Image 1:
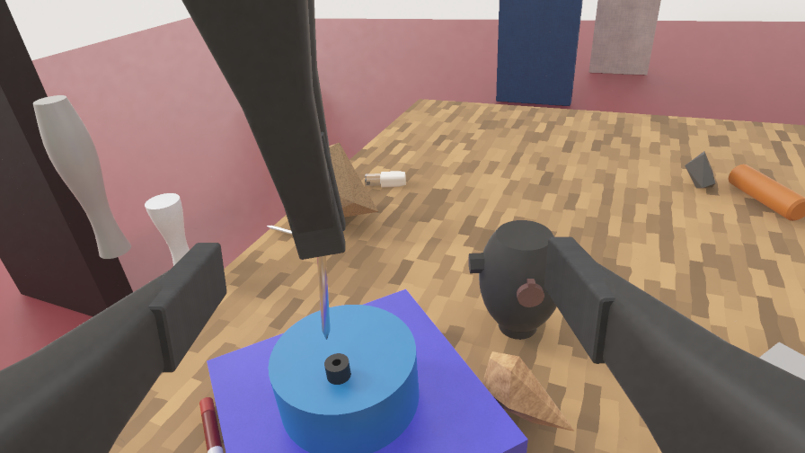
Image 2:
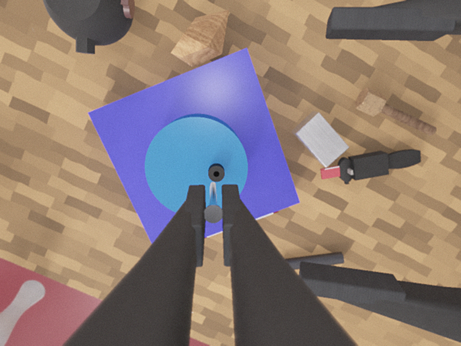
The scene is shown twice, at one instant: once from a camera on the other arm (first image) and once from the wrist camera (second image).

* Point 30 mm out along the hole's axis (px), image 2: (216, 188)
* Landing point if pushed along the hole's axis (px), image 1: (330, 359)
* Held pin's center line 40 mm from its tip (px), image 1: (321, 260)
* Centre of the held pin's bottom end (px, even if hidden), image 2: (213, 183)
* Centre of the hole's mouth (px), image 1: (336, 362)
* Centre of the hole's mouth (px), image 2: (216, 174)
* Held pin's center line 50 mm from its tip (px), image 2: (213, 204)
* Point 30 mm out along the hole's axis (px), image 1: (326, 307)

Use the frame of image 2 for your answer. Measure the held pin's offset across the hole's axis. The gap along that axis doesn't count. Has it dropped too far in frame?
Yes

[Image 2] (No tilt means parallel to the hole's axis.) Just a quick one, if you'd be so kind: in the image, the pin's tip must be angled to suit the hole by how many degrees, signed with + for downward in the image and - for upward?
-5.6°
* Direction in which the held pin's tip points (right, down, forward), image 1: [-0.03, 0.85, 0.52]
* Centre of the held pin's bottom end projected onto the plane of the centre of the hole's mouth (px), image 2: (213, 178)
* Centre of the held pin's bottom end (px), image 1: (326, 339)
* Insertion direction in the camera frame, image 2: [-0.03, -0.26, 0.97]
